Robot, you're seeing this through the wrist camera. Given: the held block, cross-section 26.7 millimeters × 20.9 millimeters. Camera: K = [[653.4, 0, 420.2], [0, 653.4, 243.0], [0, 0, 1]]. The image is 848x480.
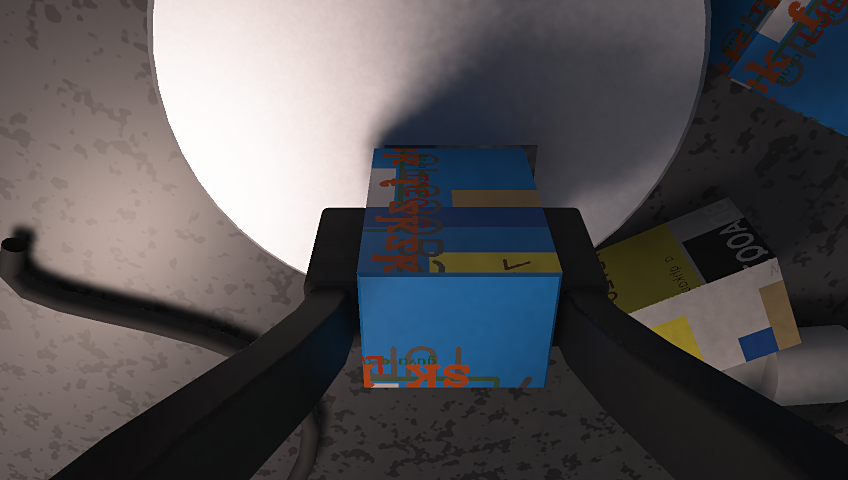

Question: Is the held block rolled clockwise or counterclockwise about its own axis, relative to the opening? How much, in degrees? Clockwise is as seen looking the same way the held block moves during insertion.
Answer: 0°
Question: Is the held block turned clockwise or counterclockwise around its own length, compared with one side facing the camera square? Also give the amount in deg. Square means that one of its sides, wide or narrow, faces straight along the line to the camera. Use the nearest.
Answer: 5° clockwise
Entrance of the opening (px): (459, 197)
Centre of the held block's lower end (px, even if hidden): (447, 198)
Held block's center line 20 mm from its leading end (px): (451, 259)
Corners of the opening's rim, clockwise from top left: (384, 144), (537, 144), (526, 245), (387, 245)
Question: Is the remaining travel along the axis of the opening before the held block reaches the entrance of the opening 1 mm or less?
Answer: Yes
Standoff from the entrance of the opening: 0.1 mm
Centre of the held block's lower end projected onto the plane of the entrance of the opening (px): (447, 198)
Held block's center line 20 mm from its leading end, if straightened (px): (451, 259)
